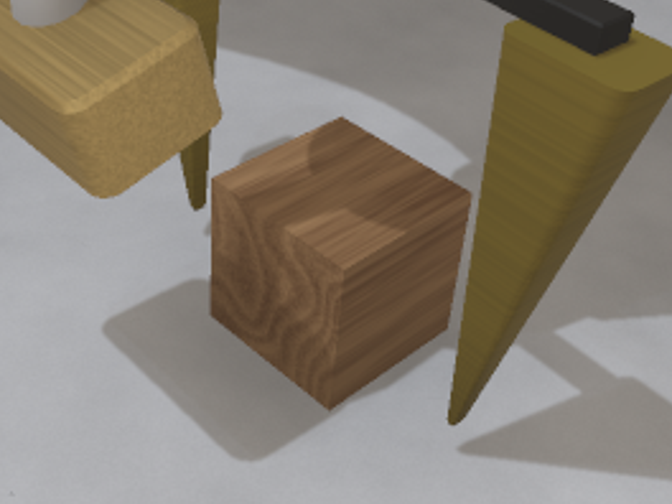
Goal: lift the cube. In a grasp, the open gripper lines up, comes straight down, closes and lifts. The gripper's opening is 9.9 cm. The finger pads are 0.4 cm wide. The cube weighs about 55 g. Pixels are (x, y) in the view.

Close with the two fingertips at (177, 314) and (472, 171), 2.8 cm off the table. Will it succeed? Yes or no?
Yes
